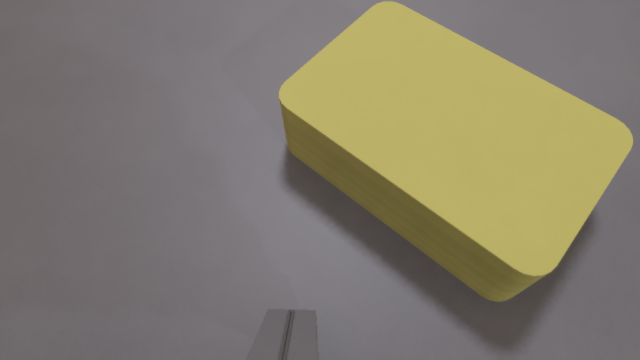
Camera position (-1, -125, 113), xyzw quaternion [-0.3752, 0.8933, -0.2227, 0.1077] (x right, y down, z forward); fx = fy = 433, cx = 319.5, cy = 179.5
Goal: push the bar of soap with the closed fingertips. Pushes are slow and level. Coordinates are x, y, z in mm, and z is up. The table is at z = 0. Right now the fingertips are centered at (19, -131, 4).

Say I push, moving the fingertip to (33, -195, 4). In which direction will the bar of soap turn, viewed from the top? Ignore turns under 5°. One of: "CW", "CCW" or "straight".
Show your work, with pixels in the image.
The push goes from (292, 329) to (420, 139).
In the image, it goes mostly up.
The center of mass is at (438, 138). Projected to the push's height, it's at (433, 152).
The push's line passes left of the center of mass.
Pushing up, left of the center of mass, turns it clockwise.
Answer: CW
